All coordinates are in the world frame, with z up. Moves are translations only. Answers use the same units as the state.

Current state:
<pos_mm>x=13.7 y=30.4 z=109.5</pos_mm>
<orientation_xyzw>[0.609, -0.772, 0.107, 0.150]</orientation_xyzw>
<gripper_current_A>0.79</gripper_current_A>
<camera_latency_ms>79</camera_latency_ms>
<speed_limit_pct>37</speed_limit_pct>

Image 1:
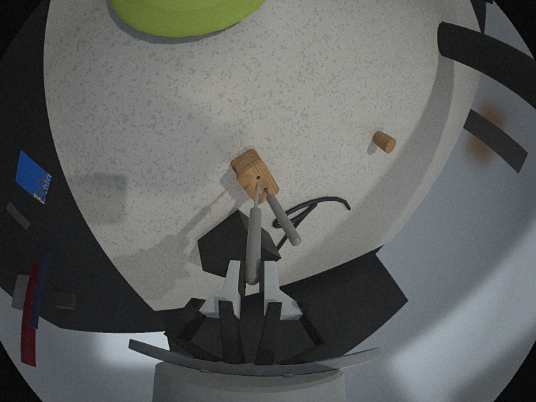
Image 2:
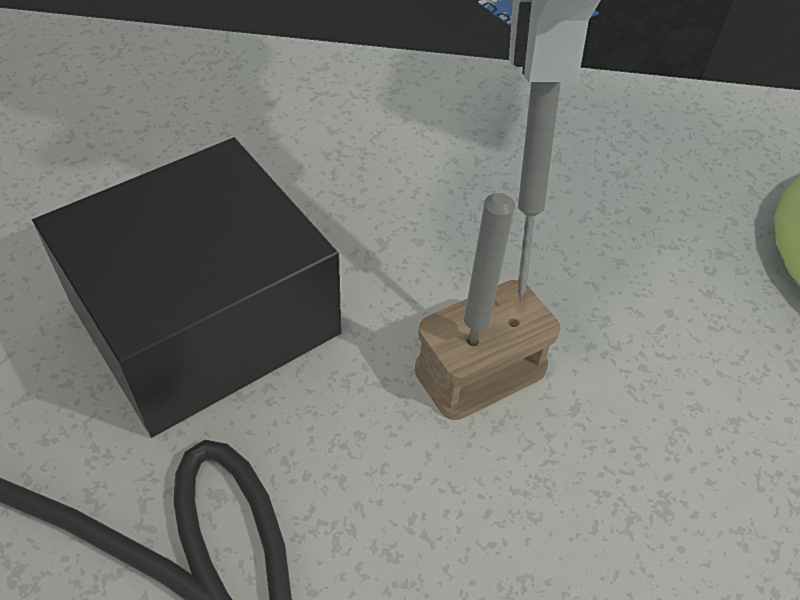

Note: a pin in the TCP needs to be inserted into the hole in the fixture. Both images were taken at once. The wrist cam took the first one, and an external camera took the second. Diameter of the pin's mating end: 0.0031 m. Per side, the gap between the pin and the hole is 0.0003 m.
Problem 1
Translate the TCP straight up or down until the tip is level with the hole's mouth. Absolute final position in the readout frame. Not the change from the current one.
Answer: x=13.7 y=30.4 z=101.5

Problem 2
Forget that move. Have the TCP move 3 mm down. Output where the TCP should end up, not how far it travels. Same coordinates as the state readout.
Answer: x=13.7 y=30.4 z=106.5
